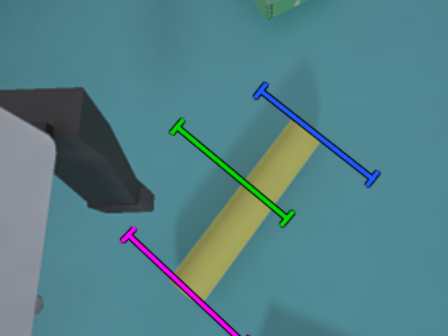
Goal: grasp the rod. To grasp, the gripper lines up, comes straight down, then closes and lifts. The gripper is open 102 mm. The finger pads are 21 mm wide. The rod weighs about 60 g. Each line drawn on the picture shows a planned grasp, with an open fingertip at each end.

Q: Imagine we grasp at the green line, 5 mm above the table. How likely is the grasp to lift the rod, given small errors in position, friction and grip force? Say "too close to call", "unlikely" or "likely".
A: likely
